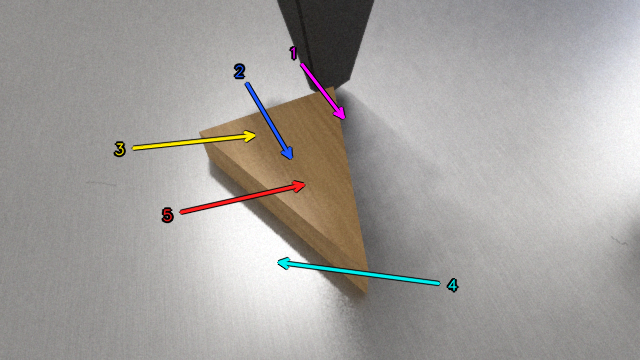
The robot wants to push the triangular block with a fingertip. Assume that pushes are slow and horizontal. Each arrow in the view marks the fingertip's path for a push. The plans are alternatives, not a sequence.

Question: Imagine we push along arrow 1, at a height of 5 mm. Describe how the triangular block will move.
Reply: It slides, and turns clockwise by about 20° (seen from above).

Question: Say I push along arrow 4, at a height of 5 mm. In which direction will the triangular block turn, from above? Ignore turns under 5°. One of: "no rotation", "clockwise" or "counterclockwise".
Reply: clockwise
